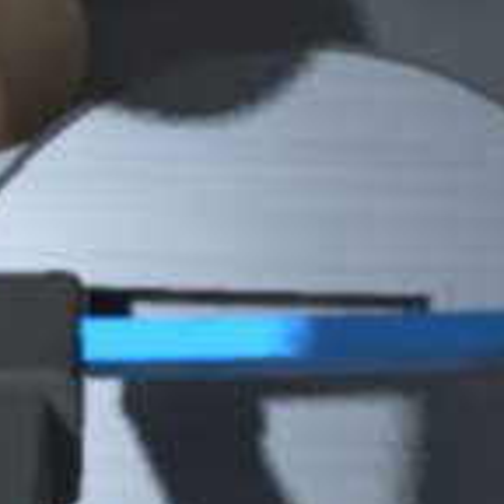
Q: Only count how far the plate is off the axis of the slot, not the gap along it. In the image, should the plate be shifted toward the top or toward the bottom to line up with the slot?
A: Toward the top
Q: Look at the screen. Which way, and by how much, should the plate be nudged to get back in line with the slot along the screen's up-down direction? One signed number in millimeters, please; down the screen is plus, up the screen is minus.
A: -7 mm
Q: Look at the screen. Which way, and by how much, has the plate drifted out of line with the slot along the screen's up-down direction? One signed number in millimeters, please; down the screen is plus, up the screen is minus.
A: +7 mm
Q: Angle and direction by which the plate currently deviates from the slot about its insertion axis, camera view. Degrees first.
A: 3° counterclockwise
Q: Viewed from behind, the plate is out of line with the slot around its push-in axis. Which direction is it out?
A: Counterclockwise
